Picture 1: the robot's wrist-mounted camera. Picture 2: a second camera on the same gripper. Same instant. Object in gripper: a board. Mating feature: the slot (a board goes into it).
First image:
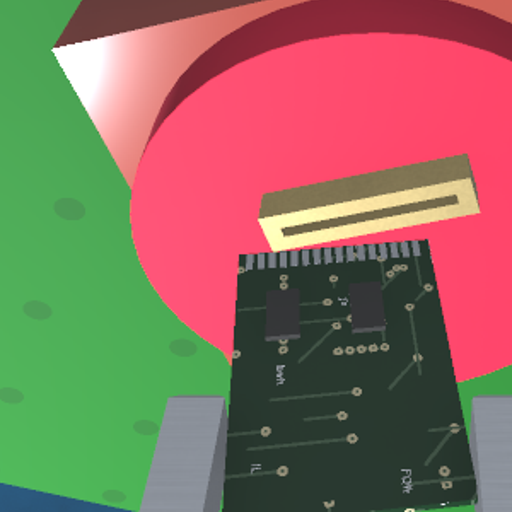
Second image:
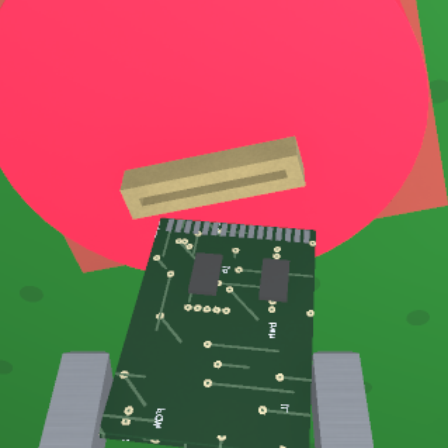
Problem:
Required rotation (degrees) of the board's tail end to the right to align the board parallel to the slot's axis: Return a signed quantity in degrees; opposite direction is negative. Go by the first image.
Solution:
-6
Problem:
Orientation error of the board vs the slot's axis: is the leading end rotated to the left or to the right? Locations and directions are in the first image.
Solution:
left
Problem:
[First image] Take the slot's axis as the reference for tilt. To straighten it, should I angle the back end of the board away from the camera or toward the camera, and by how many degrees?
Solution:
Away from the camera, 2 degrees
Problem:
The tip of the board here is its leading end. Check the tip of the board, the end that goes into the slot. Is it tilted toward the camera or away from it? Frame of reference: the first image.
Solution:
Away from it
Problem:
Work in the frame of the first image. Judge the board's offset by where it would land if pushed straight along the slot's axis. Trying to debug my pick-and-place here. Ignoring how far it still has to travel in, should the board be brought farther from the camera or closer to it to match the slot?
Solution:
Farther
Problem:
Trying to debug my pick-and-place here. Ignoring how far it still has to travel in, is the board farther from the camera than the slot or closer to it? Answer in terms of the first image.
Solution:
Closer
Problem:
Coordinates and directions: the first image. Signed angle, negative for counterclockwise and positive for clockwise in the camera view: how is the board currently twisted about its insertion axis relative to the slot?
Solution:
15°
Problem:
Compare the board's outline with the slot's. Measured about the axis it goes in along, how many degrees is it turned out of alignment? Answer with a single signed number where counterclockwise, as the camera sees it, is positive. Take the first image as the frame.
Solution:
-15 degrees
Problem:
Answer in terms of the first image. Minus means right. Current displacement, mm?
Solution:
6 mm
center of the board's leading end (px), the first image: [334, 249]
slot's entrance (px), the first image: [368, 216]
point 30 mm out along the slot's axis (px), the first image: [365, 350]
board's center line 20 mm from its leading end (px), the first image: [340, 340]
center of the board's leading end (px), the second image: [237, 225]
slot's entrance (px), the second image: [212, 188]
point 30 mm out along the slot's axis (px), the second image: [204, 293]
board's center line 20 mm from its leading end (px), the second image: [225, 301]
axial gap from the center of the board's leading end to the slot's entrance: 10 mm
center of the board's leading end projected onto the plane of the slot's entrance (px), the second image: [238, 194]
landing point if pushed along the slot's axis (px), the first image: [337, 209]
